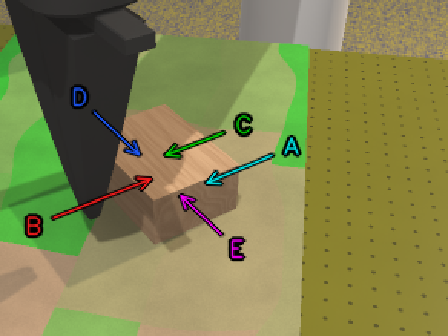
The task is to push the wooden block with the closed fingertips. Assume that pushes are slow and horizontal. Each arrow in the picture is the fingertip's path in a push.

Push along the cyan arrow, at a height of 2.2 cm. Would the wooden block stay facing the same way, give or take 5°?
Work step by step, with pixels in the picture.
The push goes from (272, 155) to (207, 182).
In the picture, it goes mostly left.
The center of mass is at (160, 169). Projected to the push's height, it's at (159, 155).
The push's line passes below the center of mass.
Pushing left, below the center of mass, turns it clockwise.
Answer: No
